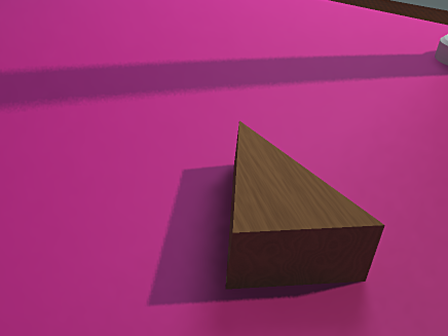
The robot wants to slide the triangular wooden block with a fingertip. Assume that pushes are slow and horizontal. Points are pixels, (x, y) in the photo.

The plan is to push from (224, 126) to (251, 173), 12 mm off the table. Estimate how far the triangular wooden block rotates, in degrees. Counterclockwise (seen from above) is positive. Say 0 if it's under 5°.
0

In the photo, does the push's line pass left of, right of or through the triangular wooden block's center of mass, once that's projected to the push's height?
Through it

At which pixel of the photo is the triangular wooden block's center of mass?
(274, 208)
